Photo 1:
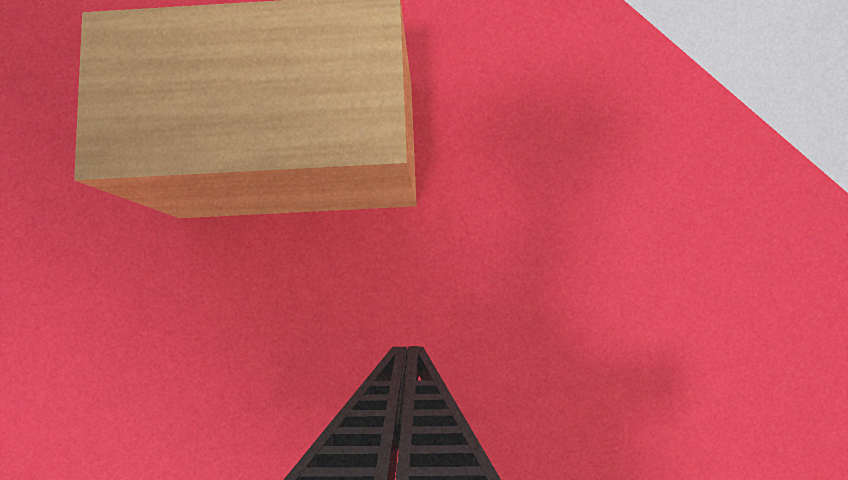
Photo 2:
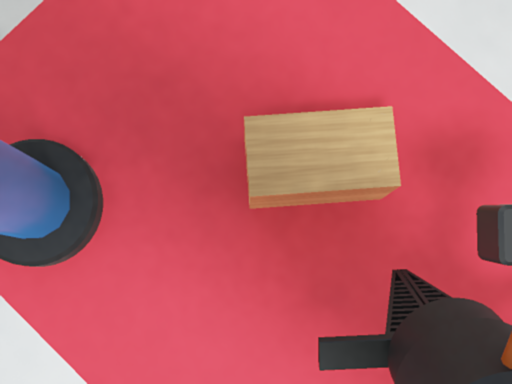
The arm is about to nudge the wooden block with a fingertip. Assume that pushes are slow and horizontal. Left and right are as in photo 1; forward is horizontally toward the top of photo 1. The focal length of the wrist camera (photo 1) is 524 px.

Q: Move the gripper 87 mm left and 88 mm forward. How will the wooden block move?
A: It slides, and turns clockwise by about 35° (seen from above).

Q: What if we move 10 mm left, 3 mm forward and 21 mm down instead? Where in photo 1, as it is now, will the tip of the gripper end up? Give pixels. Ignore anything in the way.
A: (383, 342)

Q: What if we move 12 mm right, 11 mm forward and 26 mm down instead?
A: (447, 317)

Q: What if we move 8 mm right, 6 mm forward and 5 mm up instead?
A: (435, 337)
